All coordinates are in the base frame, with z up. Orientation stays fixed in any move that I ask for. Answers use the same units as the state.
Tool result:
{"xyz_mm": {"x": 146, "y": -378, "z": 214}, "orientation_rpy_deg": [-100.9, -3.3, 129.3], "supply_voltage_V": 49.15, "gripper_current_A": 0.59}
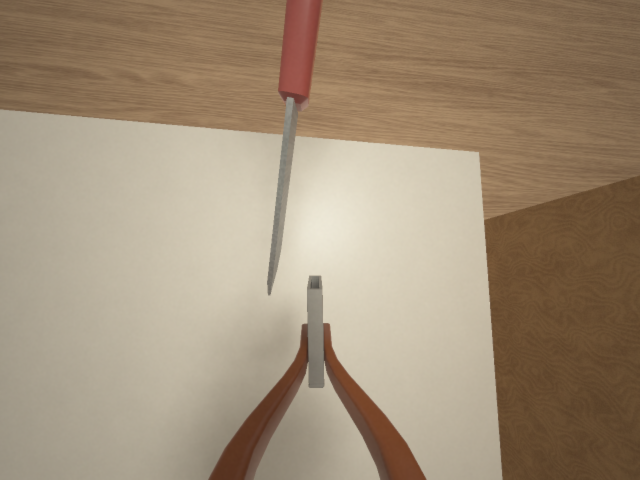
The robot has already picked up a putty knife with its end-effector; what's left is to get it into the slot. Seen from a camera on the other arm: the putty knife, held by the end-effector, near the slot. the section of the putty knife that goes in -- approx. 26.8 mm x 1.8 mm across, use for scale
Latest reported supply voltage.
49.15 V
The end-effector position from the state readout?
{"x": 146, "y": -378, "z": 214}
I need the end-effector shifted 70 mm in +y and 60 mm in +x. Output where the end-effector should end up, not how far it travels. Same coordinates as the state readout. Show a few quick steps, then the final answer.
Now at {"x": 146, "y": -378, "z": 214}
Move by {"x": 60, "y": 70, "z": 0}
x: 146 + 60 = 206
y: -378 + 70 = -308
z: 214 + 0 = 214
Answer: {"x": 206, "y": -308, "z": 214}
